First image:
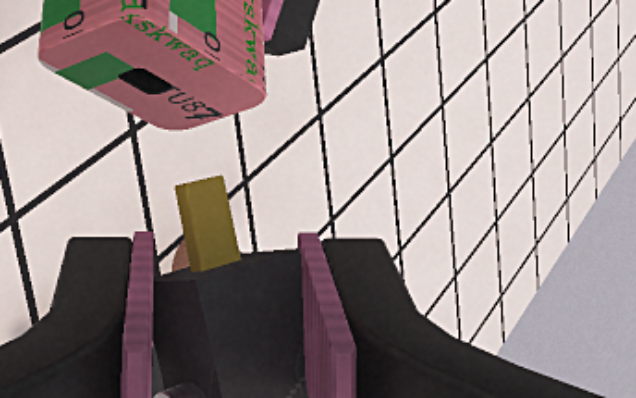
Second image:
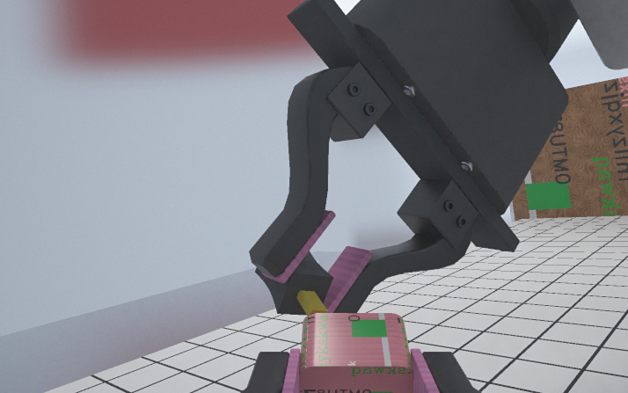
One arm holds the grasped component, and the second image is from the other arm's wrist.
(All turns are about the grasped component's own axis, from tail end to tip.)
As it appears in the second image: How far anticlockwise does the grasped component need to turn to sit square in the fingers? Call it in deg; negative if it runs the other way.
-30
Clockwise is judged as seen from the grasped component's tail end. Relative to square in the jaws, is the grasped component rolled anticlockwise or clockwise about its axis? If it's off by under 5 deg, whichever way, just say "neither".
Clockwise
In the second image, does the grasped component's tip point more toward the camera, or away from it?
Toward
